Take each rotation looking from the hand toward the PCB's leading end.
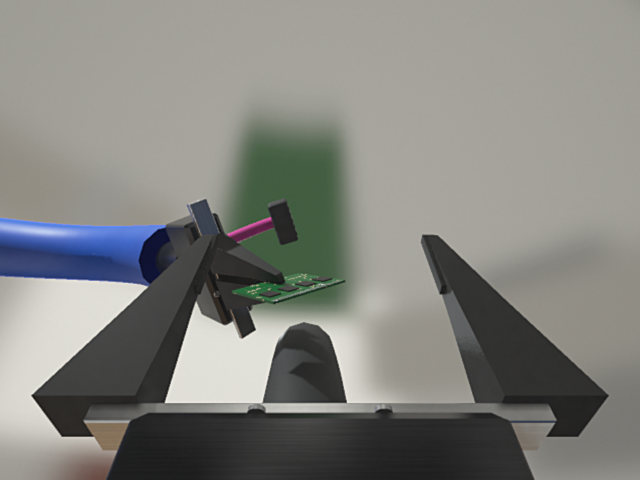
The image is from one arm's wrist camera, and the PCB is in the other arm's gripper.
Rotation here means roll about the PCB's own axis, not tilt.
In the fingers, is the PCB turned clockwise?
No

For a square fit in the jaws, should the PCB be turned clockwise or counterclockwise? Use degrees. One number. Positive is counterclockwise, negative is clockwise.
-14
